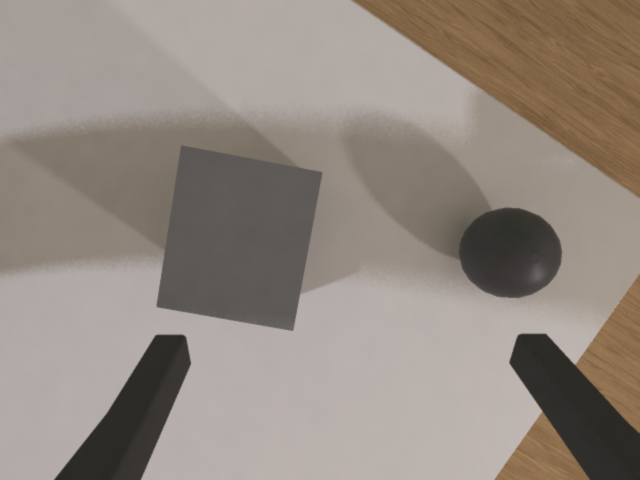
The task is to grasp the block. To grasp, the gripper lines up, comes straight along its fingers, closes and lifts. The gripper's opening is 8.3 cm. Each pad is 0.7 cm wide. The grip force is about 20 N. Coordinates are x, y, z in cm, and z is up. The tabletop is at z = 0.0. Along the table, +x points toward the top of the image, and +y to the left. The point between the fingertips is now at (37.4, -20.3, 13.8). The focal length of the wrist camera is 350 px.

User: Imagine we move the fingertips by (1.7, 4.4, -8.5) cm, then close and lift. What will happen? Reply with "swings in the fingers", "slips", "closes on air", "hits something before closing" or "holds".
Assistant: holds

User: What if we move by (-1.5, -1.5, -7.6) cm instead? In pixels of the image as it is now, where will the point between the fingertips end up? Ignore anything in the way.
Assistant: (365, 318)

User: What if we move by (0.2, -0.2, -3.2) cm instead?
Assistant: (347, 306)

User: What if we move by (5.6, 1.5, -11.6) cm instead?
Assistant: (305, 176)

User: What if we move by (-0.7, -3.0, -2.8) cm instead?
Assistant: (430, 335)

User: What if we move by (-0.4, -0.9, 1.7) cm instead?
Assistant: (402, 397)

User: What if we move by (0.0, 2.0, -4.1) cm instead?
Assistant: (287, 306)

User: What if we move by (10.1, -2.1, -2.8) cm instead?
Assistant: (410, 1)
